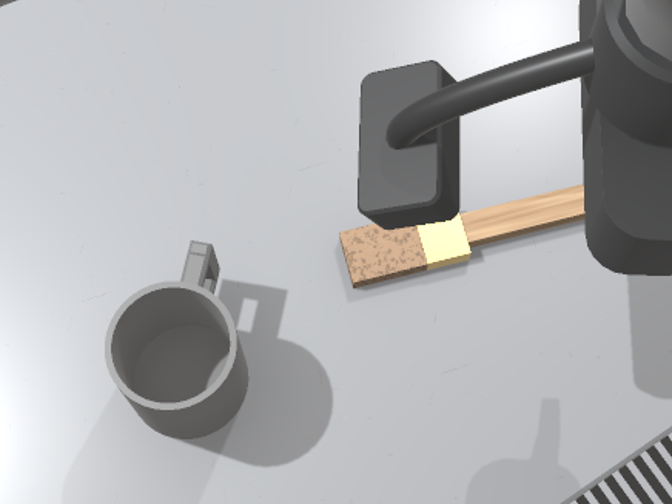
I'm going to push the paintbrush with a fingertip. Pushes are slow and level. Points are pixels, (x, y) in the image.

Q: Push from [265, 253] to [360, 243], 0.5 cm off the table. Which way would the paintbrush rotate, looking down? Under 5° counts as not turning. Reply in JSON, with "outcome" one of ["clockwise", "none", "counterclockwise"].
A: {"outcome": "none"}

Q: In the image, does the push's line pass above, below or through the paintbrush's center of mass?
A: Through it

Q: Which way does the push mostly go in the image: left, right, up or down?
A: right
